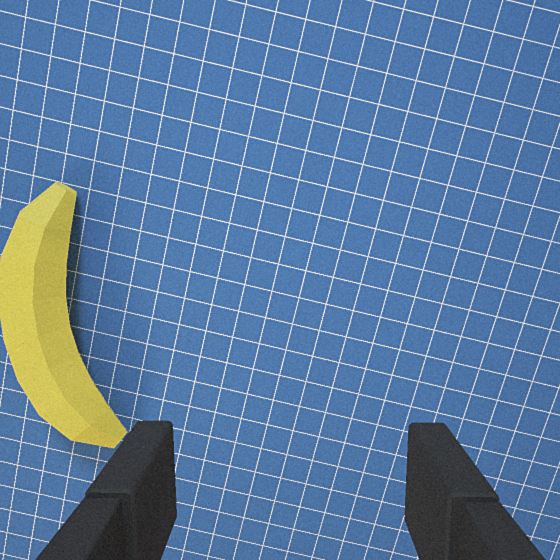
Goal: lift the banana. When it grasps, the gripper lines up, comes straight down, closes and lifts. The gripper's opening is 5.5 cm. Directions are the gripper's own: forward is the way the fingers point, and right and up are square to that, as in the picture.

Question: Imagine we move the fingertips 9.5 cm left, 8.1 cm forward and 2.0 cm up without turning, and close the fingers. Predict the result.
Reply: It's held firmly, and lifts cleanly.

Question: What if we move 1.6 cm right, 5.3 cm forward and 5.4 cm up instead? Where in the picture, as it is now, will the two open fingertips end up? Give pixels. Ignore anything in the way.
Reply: (256, 233) and (418, 232)

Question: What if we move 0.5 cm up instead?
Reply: (174, 452) and (406, 455)

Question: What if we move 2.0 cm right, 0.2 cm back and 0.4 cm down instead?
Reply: (258, 492) and (493, 494)
